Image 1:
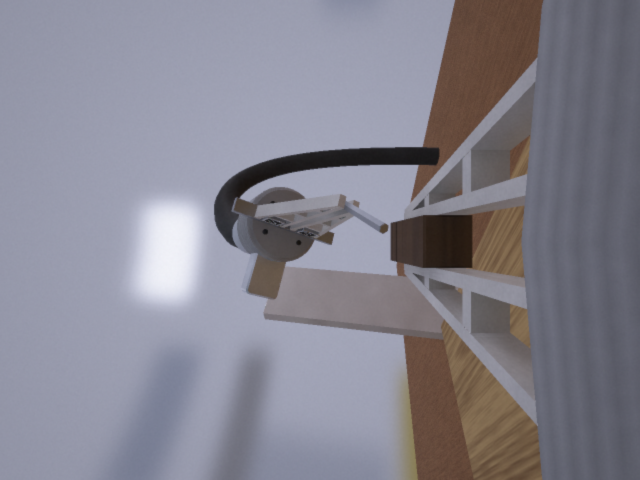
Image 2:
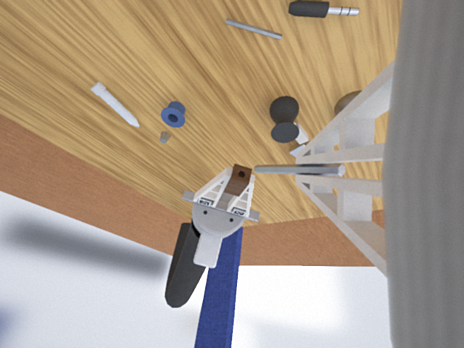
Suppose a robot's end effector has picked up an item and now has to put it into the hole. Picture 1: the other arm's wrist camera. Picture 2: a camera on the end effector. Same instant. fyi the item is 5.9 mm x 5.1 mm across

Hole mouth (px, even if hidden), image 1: [407, 241]
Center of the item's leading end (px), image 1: [384, 228]
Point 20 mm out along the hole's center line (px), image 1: [393, 241]
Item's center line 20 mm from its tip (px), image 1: [364, 216]
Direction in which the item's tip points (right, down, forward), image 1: [0.32, 0.38, -0.87]
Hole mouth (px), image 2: [241, 173]
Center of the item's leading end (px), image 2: [256, 168]
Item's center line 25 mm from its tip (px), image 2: [280, 169]
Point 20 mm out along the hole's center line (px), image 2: [248, 162]
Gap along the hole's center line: 21.2 mm
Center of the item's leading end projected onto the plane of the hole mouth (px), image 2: [248, 180]
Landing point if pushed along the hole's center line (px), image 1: [397, 226]
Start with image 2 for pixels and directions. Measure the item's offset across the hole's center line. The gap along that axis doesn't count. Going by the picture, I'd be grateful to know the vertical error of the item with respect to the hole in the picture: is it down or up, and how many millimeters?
Down, 5.5 mm
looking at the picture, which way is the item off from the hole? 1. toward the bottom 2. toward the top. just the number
1
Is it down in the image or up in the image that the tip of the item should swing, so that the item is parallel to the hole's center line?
Down
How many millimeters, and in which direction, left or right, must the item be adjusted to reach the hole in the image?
5.0 mm, left
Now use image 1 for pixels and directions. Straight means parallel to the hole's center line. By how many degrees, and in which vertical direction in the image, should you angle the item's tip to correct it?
24° up
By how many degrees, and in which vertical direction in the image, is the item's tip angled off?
24° down
